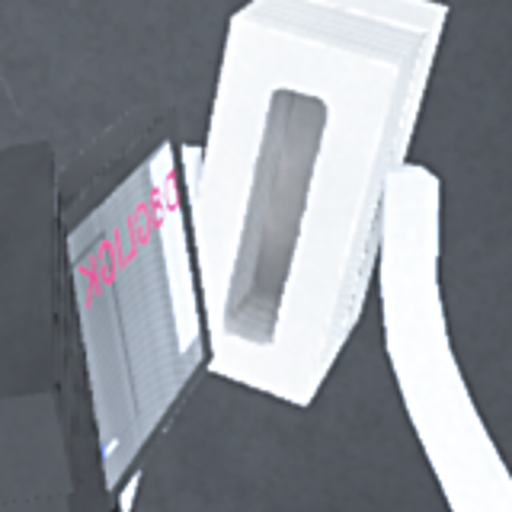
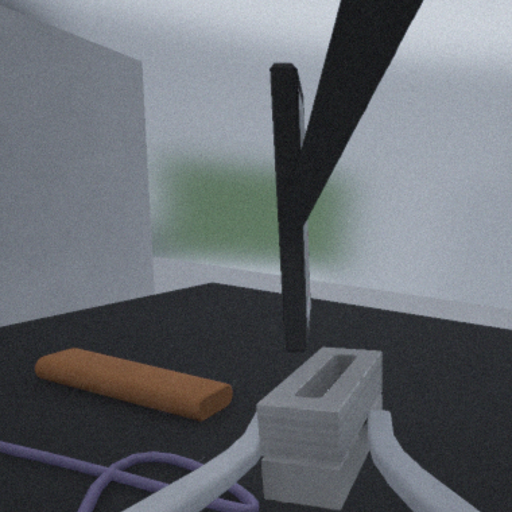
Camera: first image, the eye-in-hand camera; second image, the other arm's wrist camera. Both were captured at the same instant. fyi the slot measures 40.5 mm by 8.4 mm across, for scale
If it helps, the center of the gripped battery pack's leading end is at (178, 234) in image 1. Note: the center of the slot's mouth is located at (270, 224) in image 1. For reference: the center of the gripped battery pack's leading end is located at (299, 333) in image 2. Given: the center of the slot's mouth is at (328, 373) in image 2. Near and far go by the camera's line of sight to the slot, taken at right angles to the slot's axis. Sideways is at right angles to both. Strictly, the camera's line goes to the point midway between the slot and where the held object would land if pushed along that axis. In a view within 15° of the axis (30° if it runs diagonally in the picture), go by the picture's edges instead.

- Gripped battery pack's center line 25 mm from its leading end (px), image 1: (101, 325)
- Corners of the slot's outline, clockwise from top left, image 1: (271, 84), (330, 102), (269, 350), (217, 331)
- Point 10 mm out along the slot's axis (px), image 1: (246, 253)
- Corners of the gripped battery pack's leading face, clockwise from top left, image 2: (295, 319), (308, 318), (304, 352), (288, 352)
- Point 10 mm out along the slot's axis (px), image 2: (327, 342)
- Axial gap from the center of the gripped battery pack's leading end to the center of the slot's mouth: 12 mm
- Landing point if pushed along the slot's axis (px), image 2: (301, 370)
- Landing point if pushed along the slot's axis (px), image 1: (210, 200)
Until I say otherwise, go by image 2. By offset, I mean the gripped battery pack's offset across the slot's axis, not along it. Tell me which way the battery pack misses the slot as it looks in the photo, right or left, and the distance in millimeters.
Left, 9 millimeters
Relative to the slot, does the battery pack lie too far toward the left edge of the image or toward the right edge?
It lies too far toward the left edge.
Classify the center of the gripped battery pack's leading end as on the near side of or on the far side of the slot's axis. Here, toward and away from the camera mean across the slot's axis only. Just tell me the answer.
Far side
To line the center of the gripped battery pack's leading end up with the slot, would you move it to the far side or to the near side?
Near side
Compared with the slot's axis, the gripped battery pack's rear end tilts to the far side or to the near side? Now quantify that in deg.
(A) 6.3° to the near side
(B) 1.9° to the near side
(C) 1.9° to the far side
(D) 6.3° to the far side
B
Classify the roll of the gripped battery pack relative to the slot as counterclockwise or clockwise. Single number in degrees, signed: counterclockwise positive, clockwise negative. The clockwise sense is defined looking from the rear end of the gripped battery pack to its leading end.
18.4
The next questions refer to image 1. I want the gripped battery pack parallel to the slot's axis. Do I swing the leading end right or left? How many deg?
Right, 1.7°
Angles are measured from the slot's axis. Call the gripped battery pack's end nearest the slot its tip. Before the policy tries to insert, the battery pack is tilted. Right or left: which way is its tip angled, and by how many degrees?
Left, 1.7 degrees
